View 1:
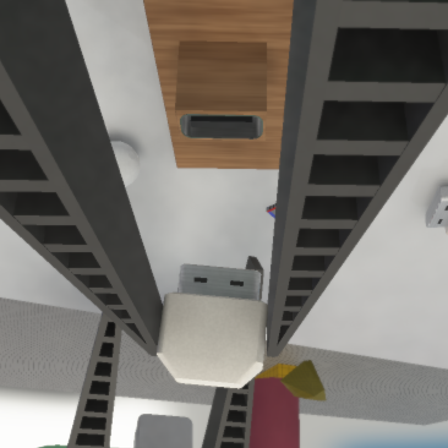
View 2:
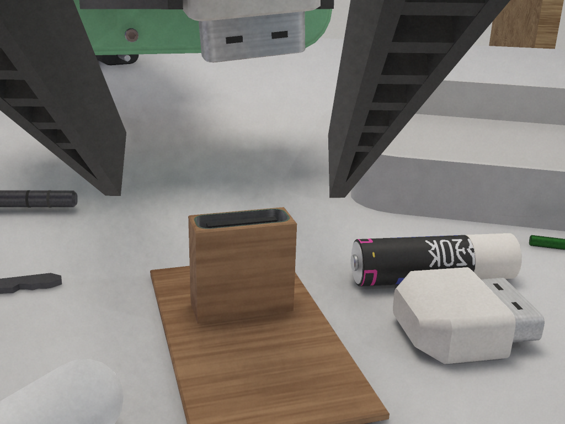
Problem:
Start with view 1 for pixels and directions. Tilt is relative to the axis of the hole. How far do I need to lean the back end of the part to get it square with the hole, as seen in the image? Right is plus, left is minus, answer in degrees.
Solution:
5°
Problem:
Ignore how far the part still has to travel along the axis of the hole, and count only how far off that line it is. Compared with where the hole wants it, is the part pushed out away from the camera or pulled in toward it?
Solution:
Pushed out
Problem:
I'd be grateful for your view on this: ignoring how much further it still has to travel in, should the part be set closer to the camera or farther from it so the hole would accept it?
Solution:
closer
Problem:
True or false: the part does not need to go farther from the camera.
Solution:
True
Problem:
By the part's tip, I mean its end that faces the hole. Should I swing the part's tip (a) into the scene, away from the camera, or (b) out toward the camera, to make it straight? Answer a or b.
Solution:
a
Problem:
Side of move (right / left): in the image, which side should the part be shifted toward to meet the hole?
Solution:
Left
